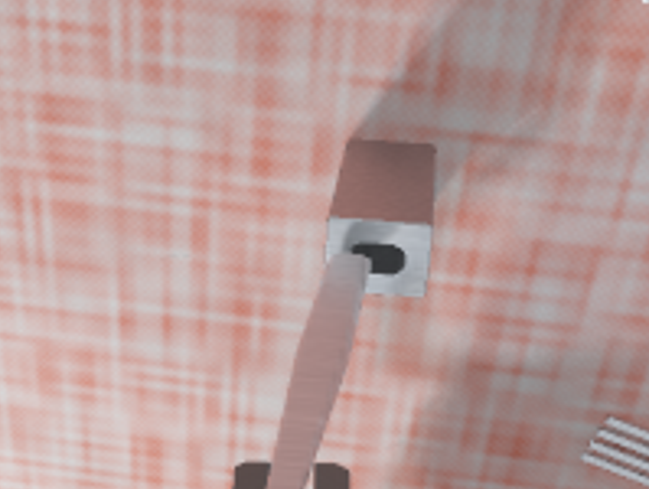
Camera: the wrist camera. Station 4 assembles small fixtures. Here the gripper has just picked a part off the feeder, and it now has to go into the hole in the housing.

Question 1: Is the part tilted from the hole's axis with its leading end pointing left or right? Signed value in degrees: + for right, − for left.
2
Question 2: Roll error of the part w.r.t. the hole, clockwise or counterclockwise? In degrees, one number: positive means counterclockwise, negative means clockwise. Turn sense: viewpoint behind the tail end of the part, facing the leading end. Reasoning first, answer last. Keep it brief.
Across its leading end, its midline runs from (337, 257) to (363, 259)
Matched to the hole, that would run from (337, 257) to (363, 259)
So it's rolled about 0°
Answer: 0
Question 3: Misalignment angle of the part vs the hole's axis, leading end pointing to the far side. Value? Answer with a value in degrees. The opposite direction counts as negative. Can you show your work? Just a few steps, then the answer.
If it were straight, the part would be seen about 25° from end-on
It's seen about 19° from end-on
Its tail end leans 25 - 19 = 6° to the near side, so its leading end points to the far side
Answer: 6
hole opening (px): (377, 258)
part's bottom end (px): (350, 258)
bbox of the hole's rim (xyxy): [348, 242, 406, 274]
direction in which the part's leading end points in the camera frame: [0.14, -0.47, 0.87]
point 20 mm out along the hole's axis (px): (371, 295)
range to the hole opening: 25.7 cm
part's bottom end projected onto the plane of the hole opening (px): (350, 256)
